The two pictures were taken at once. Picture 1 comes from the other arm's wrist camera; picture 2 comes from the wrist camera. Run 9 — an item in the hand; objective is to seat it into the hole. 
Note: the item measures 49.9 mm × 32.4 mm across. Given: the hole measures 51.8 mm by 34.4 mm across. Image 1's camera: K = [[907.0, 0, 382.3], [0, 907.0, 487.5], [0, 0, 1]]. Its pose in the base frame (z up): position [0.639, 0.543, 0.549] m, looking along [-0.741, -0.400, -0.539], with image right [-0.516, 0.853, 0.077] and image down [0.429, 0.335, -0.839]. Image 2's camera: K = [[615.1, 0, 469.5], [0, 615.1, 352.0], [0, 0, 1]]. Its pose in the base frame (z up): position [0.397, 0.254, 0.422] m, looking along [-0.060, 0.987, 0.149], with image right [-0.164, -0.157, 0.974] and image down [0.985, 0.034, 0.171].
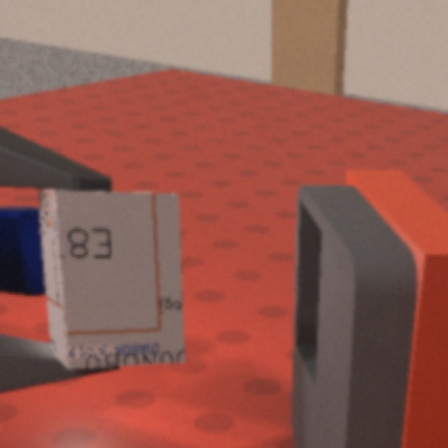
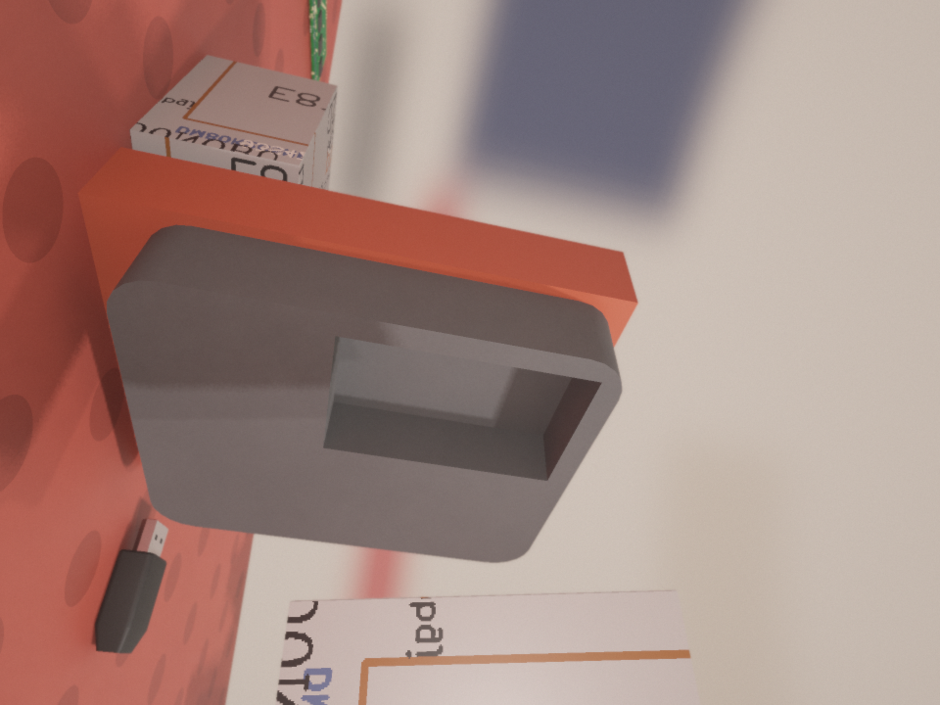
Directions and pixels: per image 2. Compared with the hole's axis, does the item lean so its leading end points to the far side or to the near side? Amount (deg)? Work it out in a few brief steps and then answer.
If it were straight, the item would be seen about 67° from end-on
It's seen about 79° from end-on
Its tail end leans 79 - 67 = 12° to the far side, so its leading end points to the near side
Answer: near side, 12°
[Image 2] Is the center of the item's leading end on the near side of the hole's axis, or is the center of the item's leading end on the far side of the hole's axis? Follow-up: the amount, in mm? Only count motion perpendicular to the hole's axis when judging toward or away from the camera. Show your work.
Image 2: leading end at (484, 621), hole at (454, 417)
Image 1: leading end at (168, 275), hole at (307, 293)
Let g be the gap along the axis, d the offset away from image 2's camera, and s the offset to the right in image 2
s ≈ 5.9 mm
In image 2 it looks 30.4 mm out along the axis: 0.76 g + 0.64 d - 0.02 s = 30.4
In image 1 it looks 44.1 mm out along the axis: 0.98 g - 0.19 d - 0.03 s = 44.1
Solving: g = 44.2 mm, d = -4.9 mm
Answer: near side, 4.9 mm
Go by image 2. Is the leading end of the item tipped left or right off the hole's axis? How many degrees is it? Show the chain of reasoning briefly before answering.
Leading end at (484, 621)
10 mm back along its center line: (486, 697)
If it were straight, that would be at (484, 693)
The difference has a component of 2.4 px right
At about 7.14 px/mm, that's 2.4 / 7.14 = 0.3 mm
Its tail end leans asin(0.3 / 10) = 2° that way, so its leading end points left
Answer: left, 2°
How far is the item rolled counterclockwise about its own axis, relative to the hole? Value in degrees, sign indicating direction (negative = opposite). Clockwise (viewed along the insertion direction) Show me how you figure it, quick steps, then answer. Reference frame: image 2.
Across its leading end, its midline runs from (319, 625) to (650, 616)
Matched to the hole, that would run from (314, 616) to (636, 625)
So it's rolled about 15° counterclockwise
Answer: 15
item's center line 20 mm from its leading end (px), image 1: (103, 276)
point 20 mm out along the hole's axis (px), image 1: (246, 295)
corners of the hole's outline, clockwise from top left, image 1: (299, 198), (322, 231), (315, 387), (295, 344)
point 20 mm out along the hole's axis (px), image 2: (450, 500)
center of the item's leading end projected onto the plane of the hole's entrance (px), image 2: (483, 401)
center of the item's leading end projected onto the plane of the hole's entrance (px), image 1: (304, 273)
